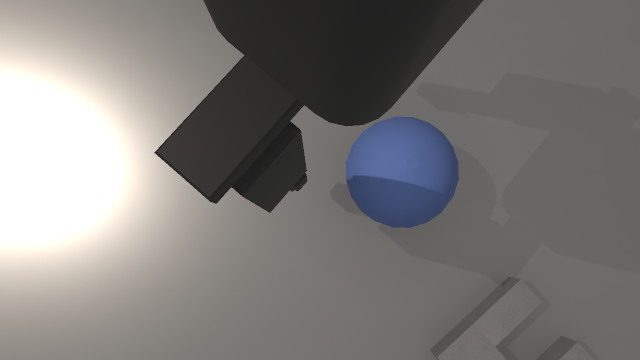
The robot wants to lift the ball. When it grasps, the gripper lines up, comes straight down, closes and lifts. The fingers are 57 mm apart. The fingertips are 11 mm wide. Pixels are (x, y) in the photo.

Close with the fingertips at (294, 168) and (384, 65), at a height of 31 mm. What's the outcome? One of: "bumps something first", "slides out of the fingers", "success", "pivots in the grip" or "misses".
misses
